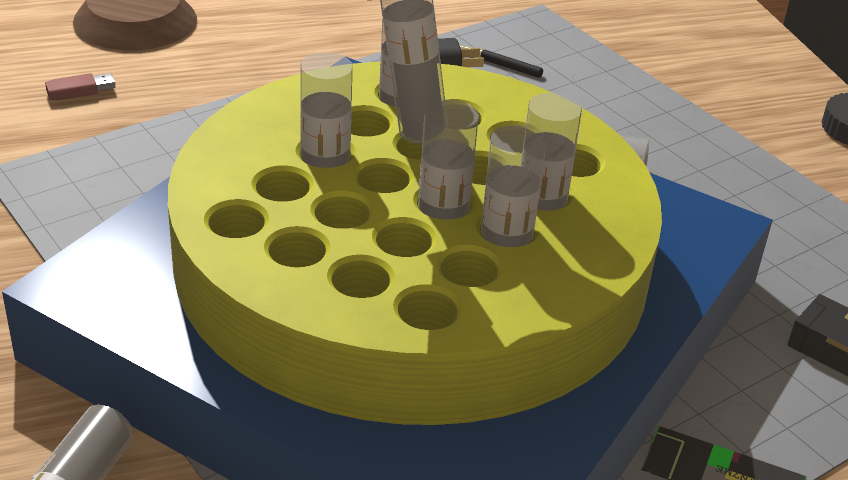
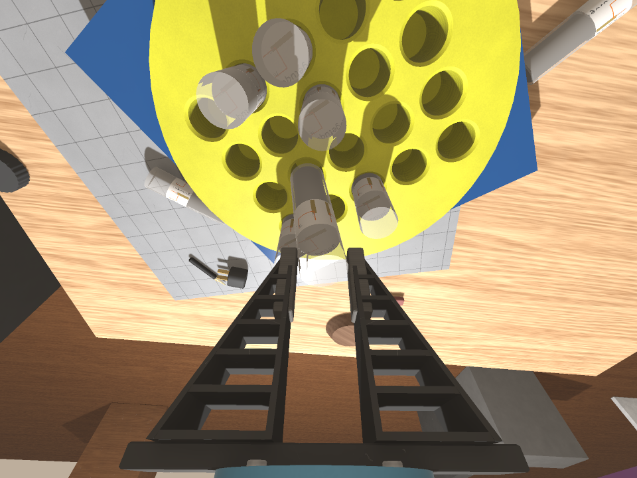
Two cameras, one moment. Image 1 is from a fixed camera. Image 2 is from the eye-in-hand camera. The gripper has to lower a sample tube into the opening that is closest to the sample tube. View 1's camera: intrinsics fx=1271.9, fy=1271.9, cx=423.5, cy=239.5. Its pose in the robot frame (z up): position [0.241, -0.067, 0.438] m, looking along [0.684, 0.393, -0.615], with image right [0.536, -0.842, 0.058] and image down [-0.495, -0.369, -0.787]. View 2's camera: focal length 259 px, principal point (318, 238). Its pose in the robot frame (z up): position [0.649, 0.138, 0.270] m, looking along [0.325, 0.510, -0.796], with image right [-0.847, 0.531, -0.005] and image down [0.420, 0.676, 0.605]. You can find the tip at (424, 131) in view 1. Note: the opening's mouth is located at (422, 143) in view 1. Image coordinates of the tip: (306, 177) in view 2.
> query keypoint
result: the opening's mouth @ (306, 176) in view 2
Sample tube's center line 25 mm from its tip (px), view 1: (418, 87)
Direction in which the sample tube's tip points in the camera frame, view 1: [0.12, 0.81, 0.57]
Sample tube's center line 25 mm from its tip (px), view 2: (310, 197)
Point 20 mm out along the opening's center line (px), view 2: (305, 188)
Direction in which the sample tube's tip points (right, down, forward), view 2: [-0.13, -0.69, 0.71]
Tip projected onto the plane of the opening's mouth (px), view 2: (307, 173)
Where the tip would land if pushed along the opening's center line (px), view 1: (423, 146)
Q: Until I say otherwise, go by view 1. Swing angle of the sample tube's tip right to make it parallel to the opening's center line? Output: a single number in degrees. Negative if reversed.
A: -10
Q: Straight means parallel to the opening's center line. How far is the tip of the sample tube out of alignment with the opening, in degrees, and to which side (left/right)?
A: 10 degrees, right
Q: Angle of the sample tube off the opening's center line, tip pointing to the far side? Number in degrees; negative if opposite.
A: -3
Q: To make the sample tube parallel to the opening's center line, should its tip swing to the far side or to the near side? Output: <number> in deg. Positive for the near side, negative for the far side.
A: -3
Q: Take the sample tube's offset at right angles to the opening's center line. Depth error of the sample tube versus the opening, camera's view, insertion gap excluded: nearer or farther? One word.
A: nearer
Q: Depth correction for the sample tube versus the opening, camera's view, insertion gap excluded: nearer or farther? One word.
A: farther
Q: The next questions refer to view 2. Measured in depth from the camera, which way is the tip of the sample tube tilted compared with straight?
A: Toward the camera
